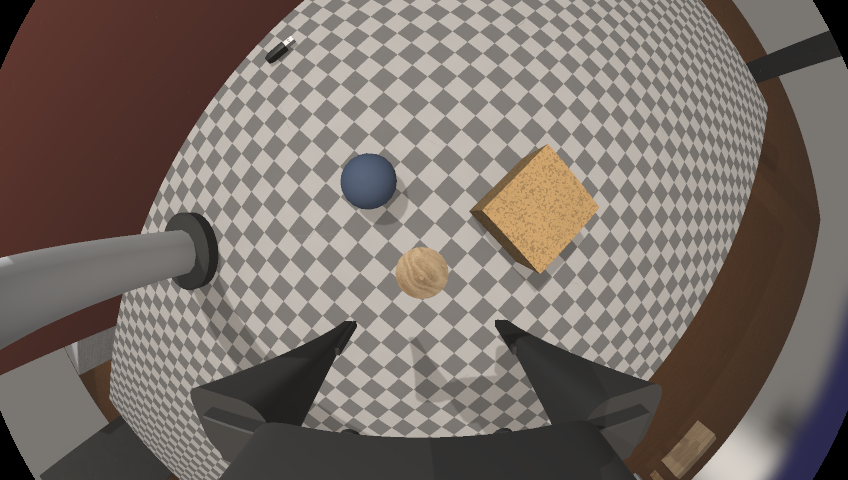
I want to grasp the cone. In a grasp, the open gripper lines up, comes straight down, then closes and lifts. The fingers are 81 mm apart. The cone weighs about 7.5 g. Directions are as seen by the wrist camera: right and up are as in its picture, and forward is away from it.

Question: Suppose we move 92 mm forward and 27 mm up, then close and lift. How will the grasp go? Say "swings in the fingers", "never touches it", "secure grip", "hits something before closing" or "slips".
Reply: slips

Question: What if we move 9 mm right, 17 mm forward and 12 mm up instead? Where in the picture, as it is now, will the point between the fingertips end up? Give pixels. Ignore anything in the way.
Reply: (440, 299)

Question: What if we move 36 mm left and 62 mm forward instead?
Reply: (380, 301)

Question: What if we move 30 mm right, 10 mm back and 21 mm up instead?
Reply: (482, 291)

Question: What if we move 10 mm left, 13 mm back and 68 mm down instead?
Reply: (408, 432)
